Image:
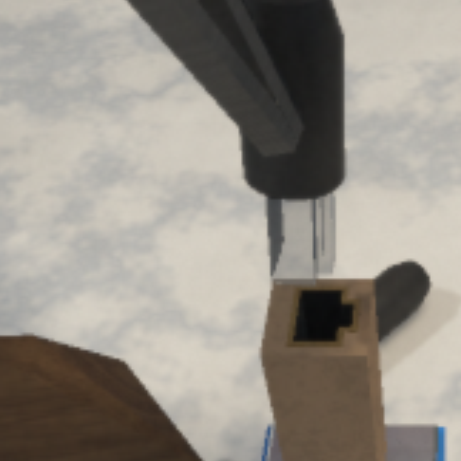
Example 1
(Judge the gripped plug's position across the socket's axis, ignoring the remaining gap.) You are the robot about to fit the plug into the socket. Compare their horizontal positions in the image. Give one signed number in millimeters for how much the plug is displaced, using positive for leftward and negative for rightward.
+2 mm

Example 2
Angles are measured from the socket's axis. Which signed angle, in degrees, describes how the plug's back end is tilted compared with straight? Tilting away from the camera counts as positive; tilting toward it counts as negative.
+7°

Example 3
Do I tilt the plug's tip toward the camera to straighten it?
No.

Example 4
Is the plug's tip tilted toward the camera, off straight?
Yes.

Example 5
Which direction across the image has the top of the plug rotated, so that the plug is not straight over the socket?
Right
